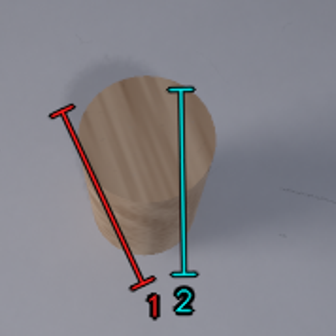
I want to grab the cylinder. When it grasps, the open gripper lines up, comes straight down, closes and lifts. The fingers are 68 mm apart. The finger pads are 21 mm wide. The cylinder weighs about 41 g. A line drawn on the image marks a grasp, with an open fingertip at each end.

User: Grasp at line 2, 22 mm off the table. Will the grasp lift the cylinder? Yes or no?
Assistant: Yes
